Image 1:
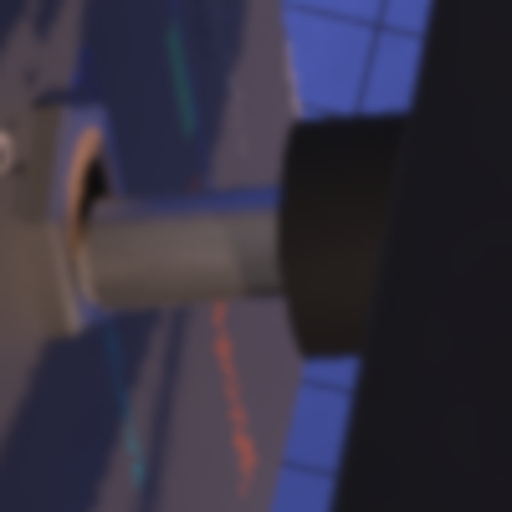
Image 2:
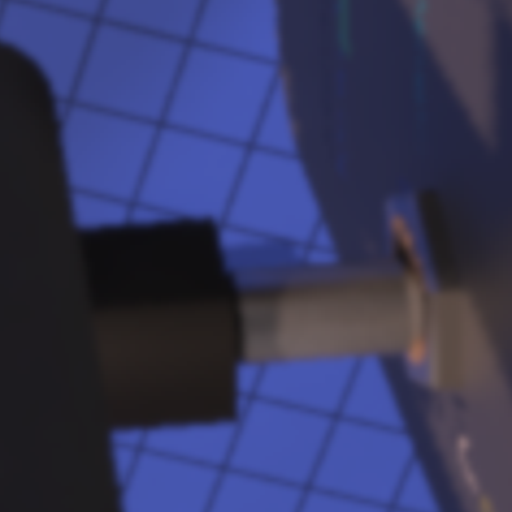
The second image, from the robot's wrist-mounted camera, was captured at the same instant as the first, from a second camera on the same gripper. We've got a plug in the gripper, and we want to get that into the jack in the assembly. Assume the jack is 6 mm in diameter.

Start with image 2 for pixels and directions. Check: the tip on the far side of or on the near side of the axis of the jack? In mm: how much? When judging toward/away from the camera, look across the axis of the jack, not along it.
near side, 2.6 mm

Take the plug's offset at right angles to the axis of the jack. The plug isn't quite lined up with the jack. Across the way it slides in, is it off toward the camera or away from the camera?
toward
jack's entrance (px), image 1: (93, 215)
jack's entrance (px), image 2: (407, 289)

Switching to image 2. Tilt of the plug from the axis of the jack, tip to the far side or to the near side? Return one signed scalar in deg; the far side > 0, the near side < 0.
0

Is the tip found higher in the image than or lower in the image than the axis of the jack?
lower

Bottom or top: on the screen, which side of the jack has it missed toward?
bottom
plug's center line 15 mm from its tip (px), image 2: (153, 324)
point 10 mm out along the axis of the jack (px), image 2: (236, 302)
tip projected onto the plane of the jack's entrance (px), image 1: (84, 256)
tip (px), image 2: (415, 303)
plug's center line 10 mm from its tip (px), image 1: (284, 240)
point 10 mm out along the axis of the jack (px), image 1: (287, 199)
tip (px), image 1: (87, 256)
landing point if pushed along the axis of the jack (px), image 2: (418, 303)

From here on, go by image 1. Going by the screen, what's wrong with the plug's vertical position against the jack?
It's low

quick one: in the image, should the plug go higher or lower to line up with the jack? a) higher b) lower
a
